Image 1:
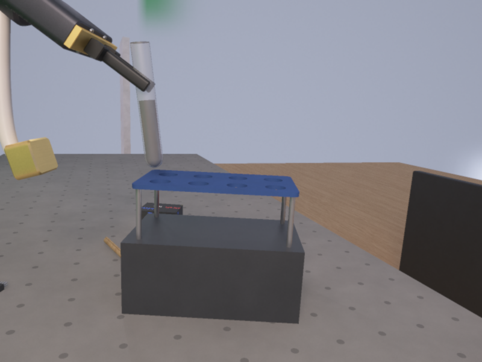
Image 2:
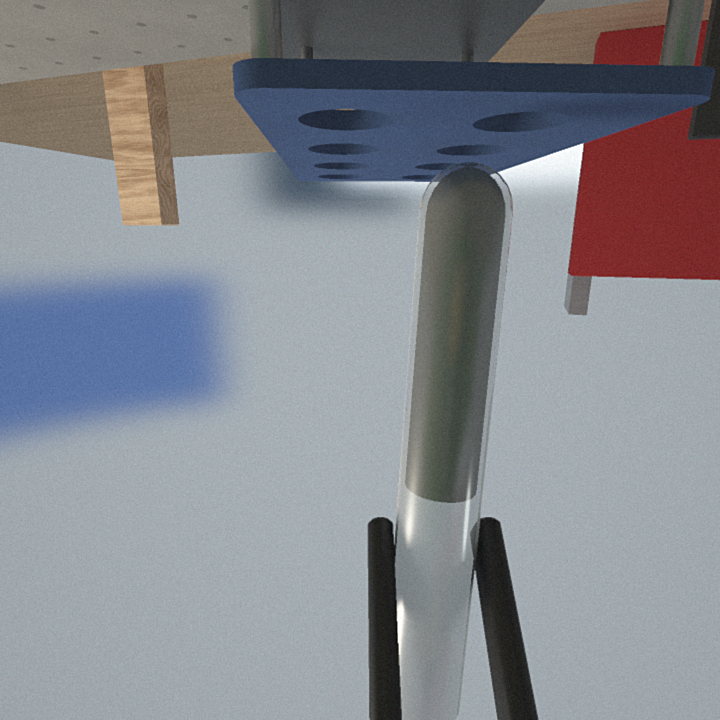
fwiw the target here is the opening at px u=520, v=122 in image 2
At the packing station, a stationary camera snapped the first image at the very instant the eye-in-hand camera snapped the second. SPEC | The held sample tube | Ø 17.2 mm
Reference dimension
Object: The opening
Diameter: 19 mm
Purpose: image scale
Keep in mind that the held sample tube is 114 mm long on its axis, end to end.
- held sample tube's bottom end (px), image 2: (469, 164)
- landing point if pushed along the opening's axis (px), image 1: (155, 176)
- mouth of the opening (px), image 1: (168, 174)
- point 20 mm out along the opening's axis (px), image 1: (168, 154)
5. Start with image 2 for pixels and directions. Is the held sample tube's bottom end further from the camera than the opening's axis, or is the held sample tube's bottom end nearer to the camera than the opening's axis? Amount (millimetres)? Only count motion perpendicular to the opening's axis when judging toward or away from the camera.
nearer, 13.6 mm
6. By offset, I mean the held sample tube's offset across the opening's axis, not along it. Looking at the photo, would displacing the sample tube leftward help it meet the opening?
No
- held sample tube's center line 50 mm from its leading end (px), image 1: (148, 115)
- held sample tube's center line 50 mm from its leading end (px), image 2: (445, 424)
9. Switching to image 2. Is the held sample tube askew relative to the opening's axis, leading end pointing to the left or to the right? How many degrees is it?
right, 1 degree
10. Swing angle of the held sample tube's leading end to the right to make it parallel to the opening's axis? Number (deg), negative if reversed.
-1
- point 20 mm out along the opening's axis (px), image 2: (511, 225)
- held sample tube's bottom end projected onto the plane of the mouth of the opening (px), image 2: (472, 109)
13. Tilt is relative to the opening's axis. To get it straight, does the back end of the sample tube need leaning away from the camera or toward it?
Away from the camera
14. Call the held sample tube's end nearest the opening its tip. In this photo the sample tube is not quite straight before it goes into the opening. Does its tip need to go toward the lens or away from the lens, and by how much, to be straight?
Toward the lens, 7°
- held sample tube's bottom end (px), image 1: (155, 167)
